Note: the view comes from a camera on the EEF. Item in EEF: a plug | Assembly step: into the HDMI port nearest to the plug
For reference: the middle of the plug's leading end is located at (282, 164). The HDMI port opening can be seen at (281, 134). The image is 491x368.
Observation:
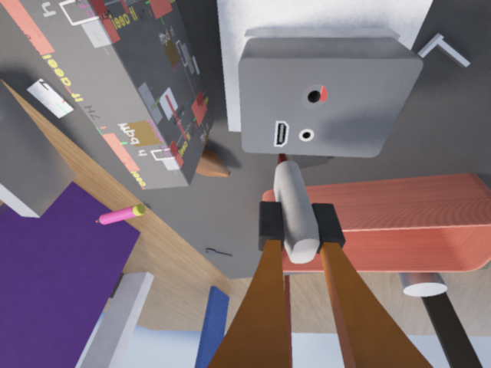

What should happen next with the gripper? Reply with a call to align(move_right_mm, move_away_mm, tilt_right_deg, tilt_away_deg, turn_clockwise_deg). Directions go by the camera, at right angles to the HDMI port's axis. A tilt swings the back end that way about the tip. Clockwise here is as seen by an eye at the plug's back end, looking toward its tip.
align(0.0, 0.0, -9, -1, -1)
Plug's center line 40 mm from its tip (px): (300, 238)
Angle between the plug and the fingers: 8.5°
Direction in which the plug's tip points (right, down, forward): [-0.05, -0.71, 0.70]
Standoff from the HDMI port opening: 25.5 mm
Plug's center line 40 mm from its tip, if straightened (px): (283, 238)
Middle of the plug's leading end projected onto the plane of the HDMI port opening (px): (281, 134)
